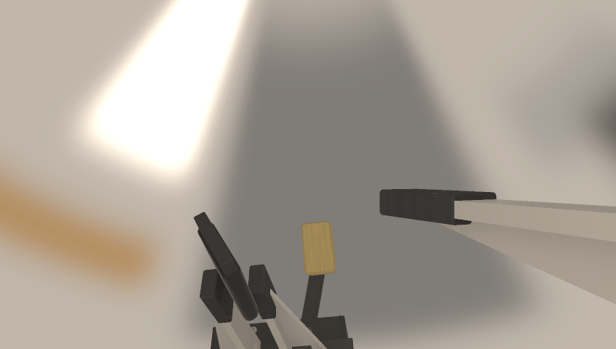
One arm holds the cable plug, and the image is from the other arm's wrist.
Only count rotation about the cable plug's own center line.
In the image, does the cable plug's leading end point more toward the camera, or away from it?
Toward
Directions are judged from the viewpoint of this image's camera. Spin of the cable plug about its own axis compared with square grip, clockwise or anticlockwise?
Anticlockwise
